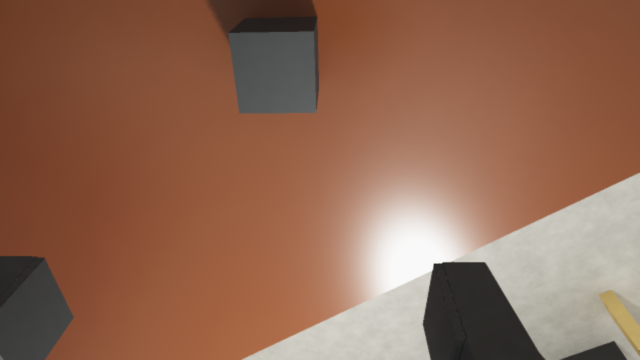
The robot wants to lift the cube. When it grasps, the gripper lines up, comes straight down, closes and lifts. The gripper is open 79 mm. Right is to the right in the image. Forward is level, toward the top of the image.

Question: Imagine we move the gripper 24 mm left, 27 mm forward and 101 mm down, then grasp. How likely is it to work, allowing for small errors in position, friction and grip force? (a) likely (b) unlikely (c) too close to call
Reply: a

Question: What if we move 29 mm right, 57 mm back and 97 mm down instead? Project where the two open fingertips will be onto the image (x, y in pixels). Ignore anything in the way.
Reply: [271, 224] and [432, 226]

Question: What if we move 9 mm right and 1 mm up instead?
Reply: [100, 293] and [473, 299]
